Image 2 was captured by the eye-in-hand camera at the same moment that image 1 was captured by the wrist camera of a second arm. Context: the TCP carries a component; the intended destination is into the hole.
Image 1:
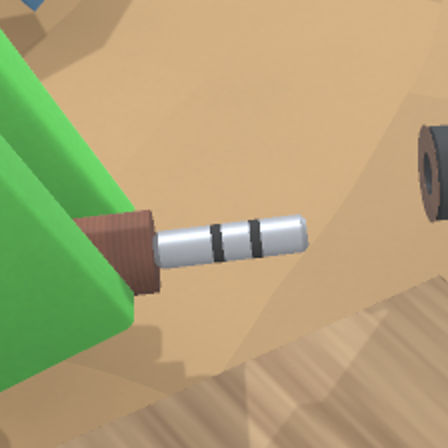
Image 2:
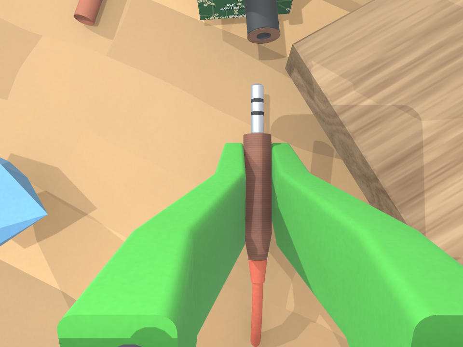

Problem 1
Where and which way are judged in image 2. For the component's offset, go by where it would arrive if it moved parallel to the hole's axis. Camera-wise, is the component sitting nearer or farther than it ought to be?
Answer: farther
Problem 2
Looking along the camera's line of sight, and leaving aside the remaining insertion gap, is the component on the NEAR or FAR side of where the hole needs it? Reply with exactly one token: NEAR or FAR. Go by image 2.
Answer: FAR
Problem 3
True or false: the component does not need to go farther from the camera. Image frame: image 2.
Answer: True
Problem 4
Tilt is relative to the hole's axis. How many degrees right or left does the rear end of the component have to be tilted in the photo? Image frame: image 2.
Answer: 5° right.
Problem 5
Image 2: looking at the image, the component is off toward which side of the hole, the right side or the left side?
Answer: the left side
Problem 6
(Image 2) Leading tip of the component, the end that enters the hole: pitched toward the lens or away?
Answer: Toward the lens
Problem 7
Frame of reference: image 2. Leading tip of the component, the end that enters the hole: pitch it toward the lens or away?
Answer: Away
